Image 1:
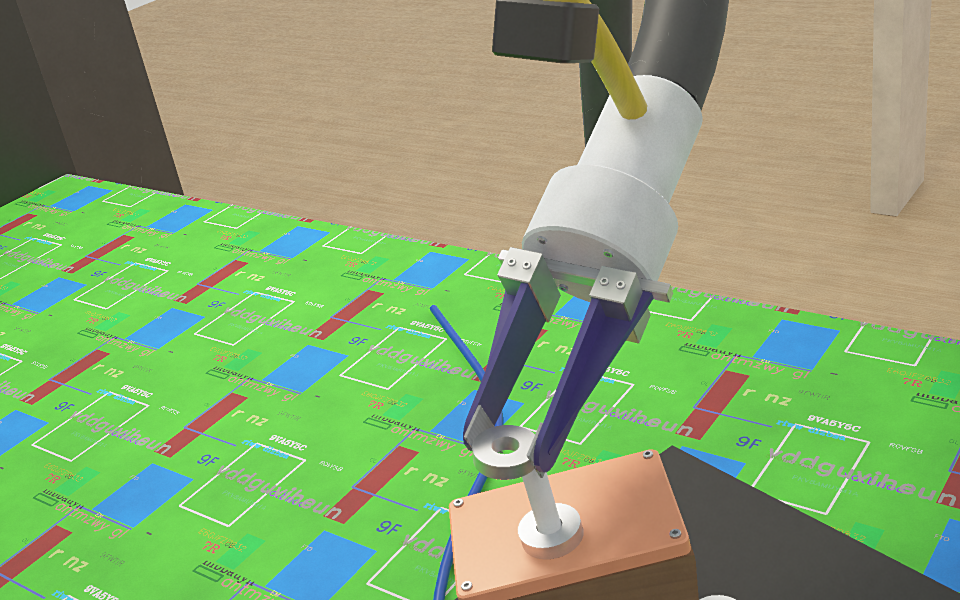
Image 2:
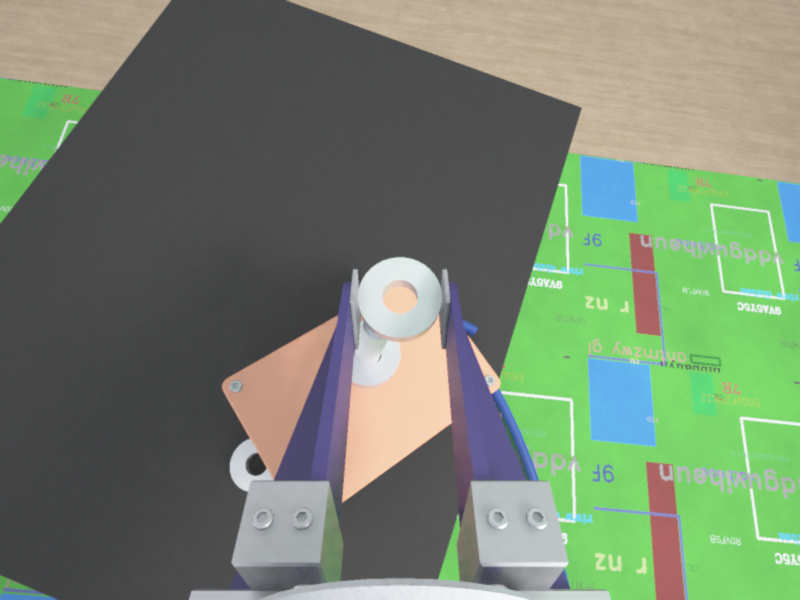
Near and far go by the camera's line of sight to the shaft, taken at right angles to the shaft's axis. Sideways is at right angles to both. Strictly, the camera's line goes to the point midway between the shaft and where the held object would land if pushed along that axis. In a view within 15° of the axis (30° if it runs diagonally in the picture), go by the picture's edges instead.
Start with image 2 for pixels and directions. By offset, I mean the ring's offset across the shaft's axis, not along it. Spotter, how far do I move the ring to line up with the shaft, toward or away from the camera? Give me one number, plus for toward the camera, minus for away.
+9 mm

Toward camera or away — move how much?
9 mm toward the camera.

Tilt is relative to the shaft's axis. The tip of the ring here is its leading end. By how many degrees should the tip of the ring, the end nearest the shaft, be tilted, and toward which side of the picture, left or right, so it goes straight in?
7° to the left

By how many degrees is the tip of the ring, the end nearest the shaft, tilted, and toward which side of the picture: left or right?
7° to the right

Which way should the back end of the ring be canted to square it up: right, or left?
It should be canted right.

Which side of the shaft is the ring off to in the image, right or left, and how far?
Right, 4 mm

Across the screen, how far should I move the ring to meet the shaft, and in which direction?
4 mm to the left

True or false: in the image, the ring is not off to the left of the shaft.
True

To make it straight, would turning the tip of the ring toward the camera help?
Yes
